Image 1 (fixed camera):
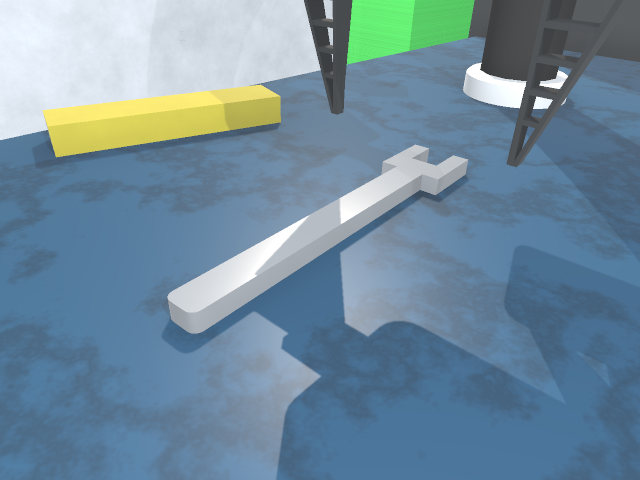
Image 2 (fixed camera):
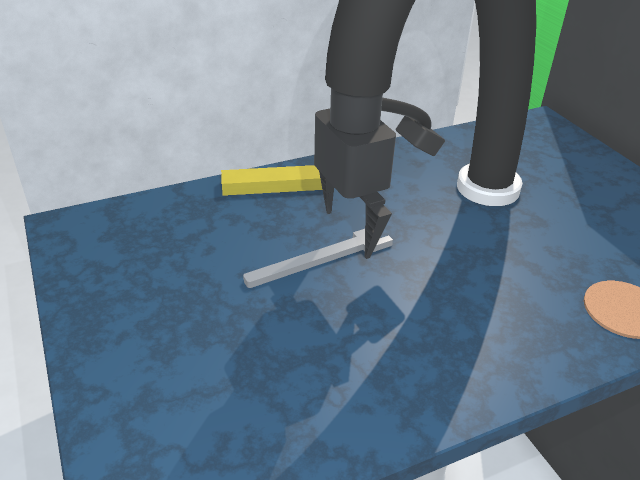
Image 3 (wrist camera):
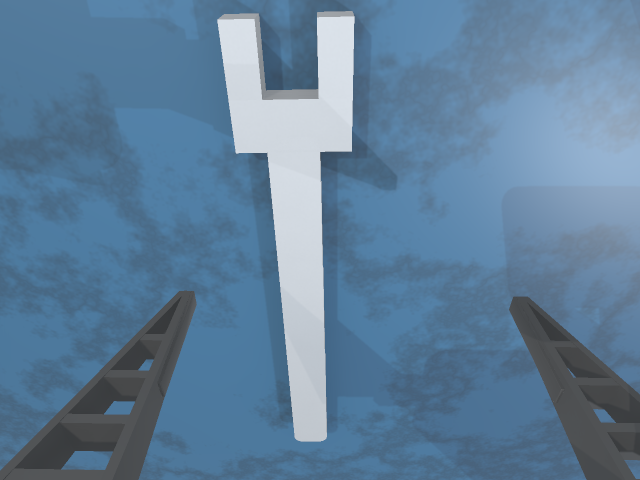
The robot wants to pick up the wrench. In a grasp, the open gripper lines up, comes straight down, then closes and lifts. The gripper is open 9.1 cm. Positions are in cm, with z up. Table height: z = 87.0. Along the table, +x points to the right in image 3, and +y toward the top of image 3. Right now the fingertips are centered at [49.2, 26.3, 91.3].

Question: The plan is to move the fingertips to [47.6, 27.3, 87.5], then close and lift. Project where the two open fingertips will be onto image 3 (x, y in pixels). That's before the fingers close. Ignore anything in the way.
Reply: [169, 203] and [432, 208]

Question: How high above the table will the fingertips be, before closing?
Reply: 0.5 cm

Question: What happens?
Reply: It's held firmly, and lifts cleanly.
